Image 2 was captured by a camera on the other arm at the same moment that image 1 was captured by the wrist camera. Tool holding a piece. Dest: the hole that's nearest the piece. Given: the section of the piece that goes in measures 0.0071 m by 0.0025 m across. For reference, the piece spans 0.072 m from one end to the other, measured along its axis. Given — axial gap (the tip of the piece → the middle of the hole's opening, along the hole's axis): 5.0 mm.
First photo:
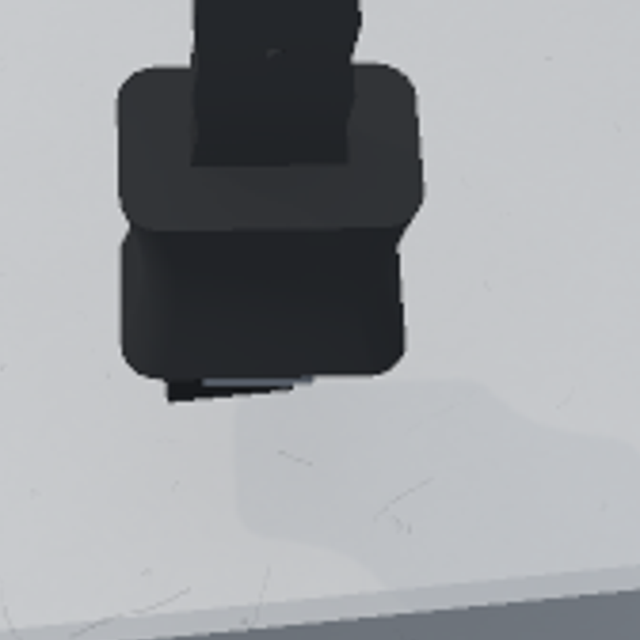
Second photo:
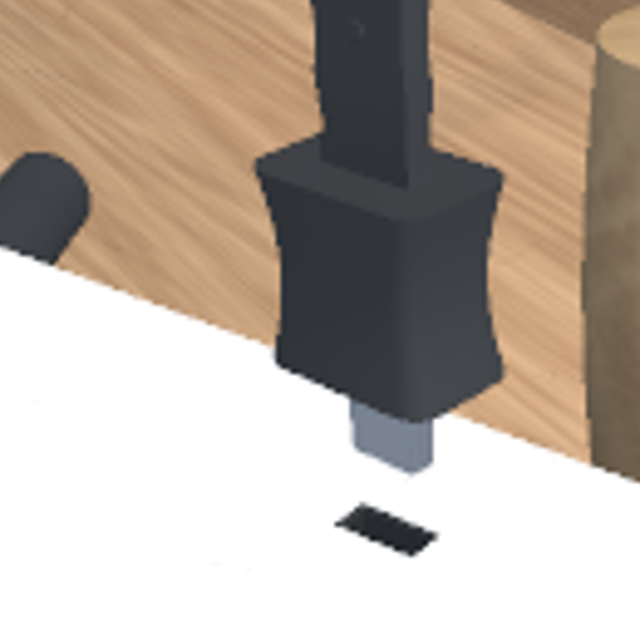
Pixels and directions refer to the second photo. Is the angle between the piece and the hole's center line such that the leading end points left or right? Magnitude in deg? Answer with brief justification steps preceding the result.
Leading end at [393, 456]
30 mm back along its center line: [374, 104]
If it were straight, that would be at [369, 110]
The difference has a component of 5.6 px right
At about 13.78 px/mm, that's 5.6 / 13.78 = 0.4 mm
Its rear end leans asin(0.4 / 30) = 1° that way, so its leading end points left
Final answer: Left, 1°
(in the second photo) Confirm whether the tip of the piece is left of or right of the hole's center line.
Right
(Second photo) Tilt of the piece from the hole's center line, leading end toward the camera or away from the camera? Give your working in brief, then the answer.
If it were straight, the piece would be seen about 56° from end-on
It's seen about 58° from end-on
Its rear end leans 58 - 56 = 2° away from the camera, so its leading end points toward the camera
Final answer: Toward
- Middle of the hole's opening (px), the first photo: [227, 372]
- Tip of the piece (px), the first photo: [257, 370]
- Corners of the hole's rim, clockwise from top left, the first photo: [167, 359], [281, 348], [287, 385], [173, 397]
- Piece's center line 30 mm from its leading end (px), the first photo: [271, 95]
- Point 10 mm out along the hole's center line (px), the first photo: [227, 286]
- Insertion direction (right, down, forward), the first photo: [0.02, 0.59, 0.80]
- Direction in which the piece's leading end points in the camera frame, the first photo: [0.00, 0.57, 0.82]
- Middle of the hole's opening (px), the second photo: [387, 529]
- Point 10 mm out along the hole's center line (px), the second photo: [379, 429]
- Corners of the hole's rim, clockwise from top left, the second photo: [340, 523], [363, 506], [433, 535], [411, 554]
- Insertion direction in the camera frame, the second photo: [0.02, 0.77, 0.63]
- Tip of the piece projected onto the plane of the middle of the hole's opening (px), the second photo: [396, 505]
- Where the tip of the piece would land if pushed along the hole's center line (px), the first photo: [256, 411]
